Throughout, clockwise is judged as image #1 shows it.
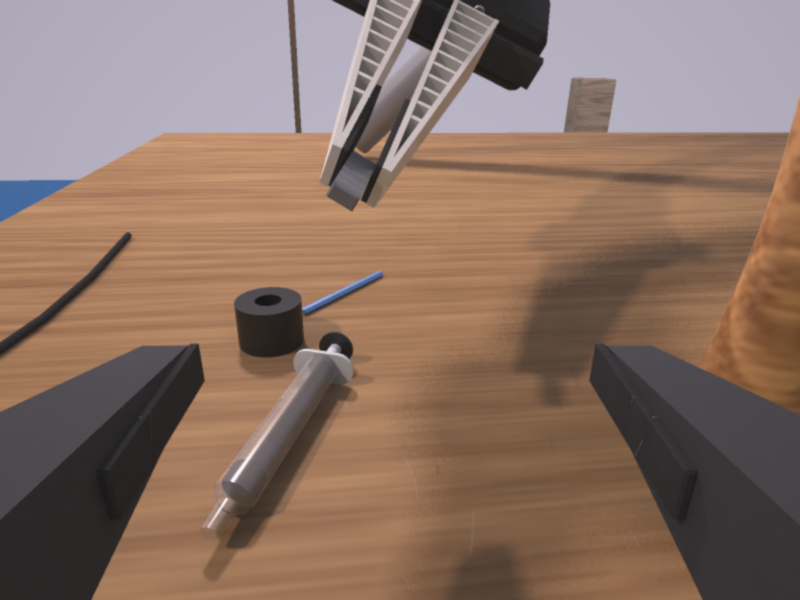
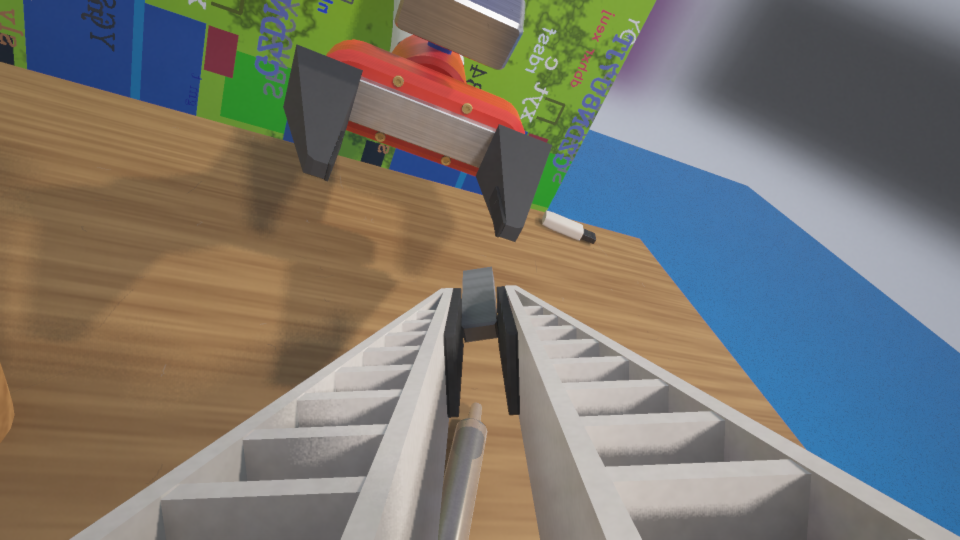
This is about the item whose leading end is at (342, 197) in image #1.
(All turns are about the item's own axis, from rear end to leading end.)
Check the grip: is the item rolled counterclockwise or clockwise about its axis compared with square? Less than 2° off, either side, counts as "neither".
Clockwise

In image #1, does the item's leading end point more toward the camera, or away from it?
Toward

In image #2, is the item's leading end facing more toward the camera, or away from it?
Away

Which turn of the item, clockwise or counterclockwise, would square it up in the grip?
Counterclockwise
